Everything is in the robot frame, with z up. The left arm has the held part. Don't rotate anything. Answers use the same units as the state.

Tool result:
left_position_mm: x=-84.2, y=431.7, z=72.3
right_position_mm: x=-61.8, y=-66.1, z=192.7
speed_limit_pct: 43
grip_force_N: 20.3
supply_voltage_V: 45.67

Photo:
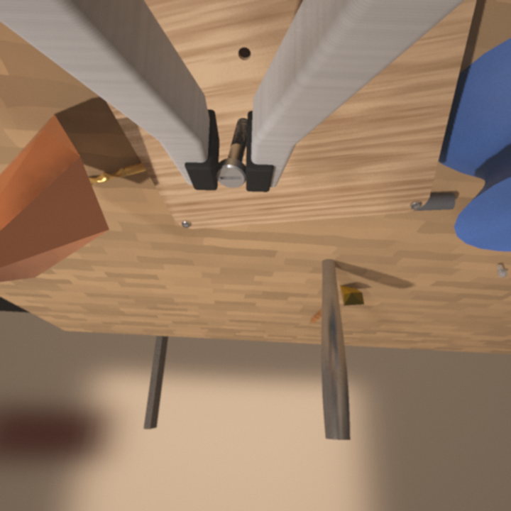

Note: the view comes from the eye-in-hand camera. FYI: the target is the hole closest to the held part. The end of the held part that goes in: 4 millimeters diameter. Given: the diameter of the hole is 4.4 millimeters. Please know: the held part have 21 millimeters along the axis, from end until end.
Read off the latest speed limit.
43%
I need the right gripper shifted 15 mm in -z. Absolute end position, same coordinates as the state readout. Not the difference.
x=-61.8, y=-66.1, z=177.7
